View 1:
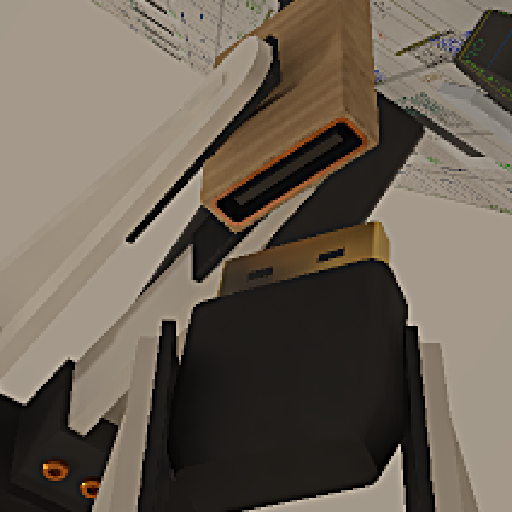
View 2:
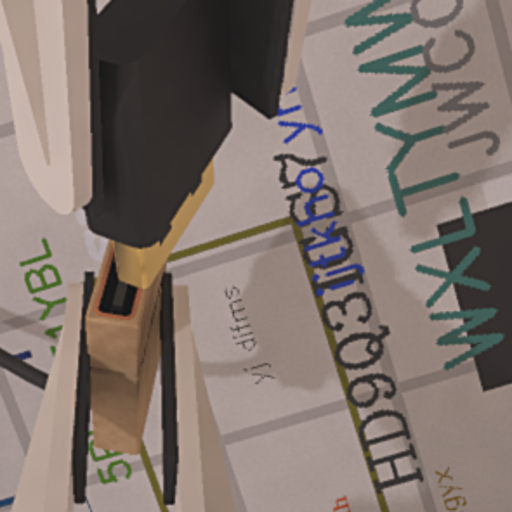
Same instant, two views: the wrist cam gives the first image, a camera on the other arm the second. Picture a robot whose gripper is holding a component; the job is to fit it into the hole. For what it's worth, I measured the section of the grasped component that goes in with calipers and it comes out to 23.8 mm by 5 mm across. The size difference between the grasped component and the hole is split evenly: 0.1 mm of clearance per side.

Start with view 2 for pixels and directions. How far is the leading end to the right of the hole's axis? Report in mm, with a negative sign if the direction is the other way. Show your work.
Leading end at (168, 228), hole at (129, 256)
Gap along the axis ≈ 10.0 mm
Pushed straight in, it lands at (167, 271)
Its miss has a component of 37.8 px to the right
Scale that way ≈ 6.24 px/mm
Offset = 37.8 / 6.24 = 6.1 mm
Answer: 6.1

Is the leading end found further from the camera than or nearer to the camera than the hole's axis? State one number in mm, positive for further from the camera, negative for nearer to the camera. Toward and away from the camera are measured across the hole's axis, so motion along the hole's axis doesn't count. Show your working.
View 2: leading end at (168, 228), hole at (129, 256)
View 1: leading end at (305, 252), hole at (287, 173)
Let g be the gap along the axis, d the offset away from view 2's camera, and s the offset to the right in view 2
s ≈ 6.0 mm
In view 2 it looks 4.1 mm out along the axis: 0.65 g + 0.76 d - 0.02 s = 4.1
In view 1 it looks 11.0 mm out along the axis: 0.62 g - 0.61 d + 0.5 s = 11.0
Solving: g = 10.0 mm, d = -3.0 mm
Answer: -3.0

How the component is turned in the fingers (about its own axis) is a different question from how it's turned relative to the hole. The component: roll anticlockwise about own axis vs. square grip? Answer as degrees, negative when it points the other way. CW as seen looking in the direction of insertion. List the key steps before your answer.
Across its leading end, its midline runs from (154, 224) to (183, 233)
Square in the fingers, that would run from (158, 220) to (179, 238)
So it's rolled about 23° anticlockwise
Answer: 23

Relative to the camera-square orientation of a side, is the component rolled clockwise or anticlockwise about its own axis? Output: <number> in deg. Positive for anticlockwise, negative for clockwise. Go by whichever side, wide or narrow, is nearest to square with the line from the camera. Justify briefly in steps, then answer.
Across its leading end, its midline runs from (154, 224) to (183, 233)
Square to the camera, that would run from (152, 230) to (185, 227)
So it's rolled about 31° clockwise
Answer: -31

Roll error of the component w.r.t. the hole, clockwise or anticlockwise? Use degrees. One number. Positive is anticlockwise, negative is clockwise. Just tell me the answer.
-17

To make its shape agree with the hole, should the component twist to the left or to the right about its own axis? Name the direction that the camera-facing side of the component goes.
right

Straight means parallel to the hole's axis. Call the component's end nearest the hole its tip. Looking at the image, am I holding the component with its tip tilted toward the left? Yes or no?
No

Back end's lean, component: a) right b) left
b
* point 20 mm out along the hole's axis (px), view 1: (285, 267)
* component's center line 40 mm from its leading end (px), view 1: (276, 471)
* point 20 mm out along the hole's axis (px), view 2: (128, 166)
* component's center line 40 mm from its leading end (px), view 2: (145, 9)
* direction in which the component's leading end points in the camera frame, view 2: [0.10, 0.70, 0.70]
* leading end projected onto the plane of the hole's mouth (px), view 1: (305, 207)
